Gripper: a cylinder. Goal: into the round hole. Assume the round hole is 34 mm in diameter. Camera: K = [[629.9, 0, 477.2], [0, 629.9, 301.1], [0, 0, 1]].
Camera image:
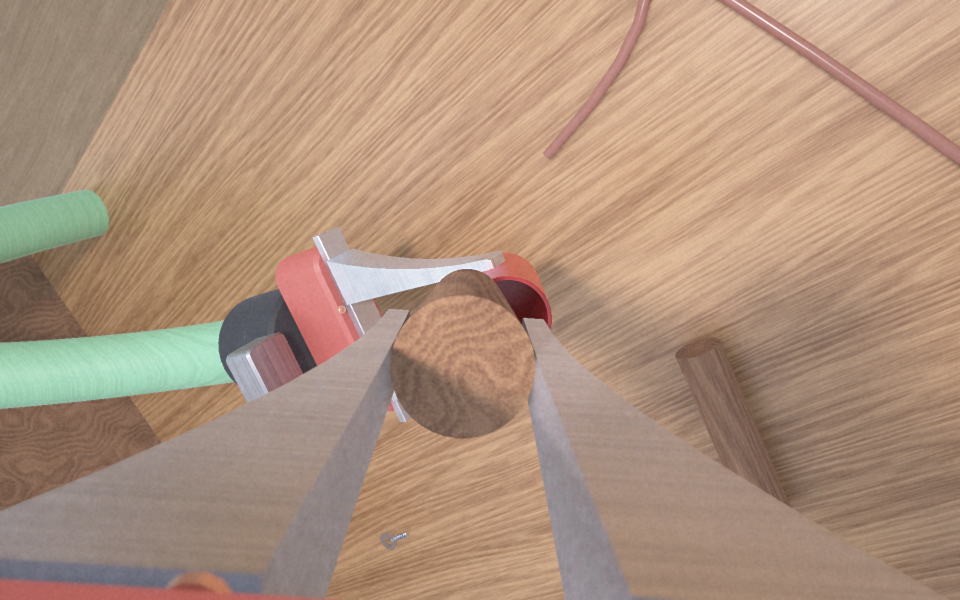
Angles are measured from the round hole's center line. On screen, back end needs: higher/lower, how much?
Lower, 7°
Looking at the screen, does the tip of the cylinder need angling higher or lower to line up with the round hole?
Higher
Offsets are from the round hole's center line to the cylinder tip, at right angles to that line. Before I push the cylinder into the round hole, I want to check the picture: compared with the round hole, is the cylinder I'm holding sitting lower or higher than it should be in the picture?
higher
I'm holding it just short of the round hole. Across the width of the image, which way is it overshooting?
To the left.
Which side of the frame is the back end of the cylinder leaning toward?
Right
